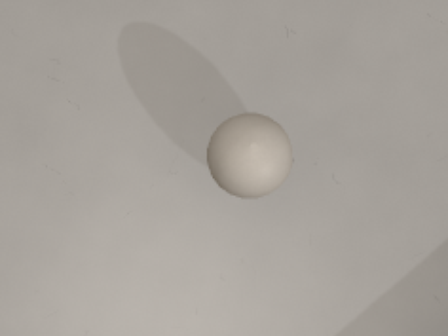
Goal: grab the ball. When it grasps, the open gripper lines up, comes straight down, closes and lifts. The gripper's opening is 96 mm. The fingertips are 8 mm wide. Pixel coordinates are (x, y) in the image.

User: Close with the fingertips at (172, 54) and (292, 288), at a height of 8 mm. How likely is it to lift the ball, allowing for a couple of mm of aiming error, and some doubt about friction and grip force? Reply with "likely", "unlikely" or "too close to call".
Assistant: too close to call
